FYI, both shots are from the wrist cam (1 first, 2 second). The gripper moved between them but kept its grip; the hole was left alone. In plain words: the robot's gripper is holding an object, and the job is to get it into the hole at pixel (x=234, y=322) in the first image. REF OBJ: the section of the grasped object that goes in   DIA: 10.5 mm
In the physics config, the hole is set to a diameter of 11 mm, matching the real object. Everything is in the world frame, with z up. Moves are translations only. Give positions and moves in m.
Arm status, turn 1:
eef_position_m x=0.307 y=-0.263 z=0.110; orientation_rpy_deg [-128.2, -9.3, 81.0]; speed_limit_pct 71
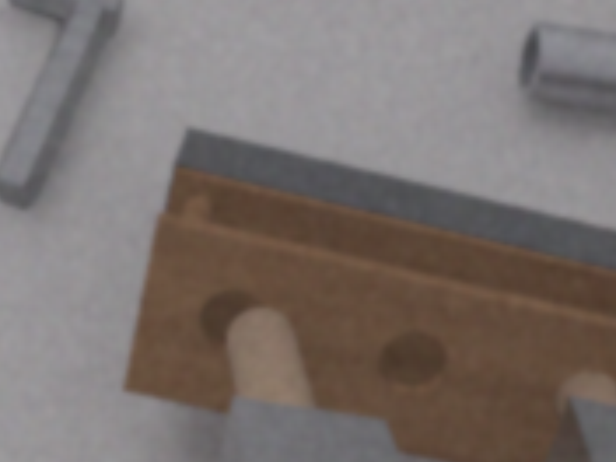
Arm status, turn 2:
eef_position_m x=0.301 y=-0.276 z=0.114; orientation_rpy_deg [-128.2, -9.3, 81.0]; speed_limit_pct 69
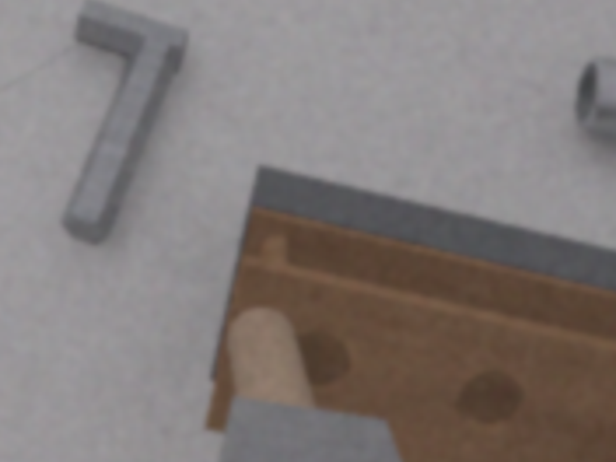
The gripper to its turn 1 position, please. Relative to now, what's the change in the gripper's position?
x=0.006 y=0.013 z=-0.004

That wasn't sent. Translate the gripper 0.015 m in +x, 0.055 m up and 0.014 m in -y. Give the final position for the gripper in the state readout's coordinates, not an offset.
x=0.316 y=-0.290 z=0.169
